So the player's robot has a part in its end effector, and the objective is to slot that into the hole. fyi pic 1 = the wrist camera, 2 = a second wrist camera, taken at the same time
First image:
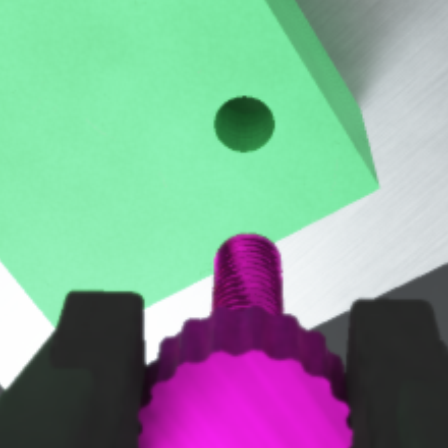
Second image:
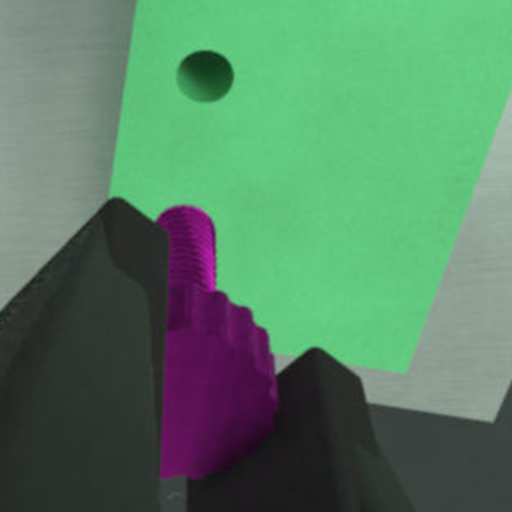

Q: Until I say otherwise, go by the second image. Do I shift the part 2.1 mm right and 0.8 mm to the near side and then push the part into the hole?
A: Yes. It's already straight, so go ahead.
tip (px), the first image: [248, 260]
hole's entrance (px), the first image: [244, 124]
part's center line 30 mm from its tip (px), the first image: [244, 431]
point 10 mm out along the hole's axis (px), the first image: [243, 150]
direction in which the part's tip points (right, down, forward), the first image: [0.07, -0.45, 0.89]
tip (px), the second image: [184, 230]
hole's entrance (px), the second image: [204, 77]
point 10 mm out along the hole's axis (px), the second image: [204, 102]
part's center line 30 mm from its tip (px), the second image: [175, 398]
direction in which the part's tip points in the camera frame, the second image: [0.09, -0.49, 0.87]
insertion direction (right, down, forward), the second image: [0.09, -0.49, 0.87]
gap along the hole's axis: 46.0 mm
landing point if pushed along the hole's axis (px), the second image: [192, 81]
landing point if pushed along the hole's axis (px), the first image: [251, 113]
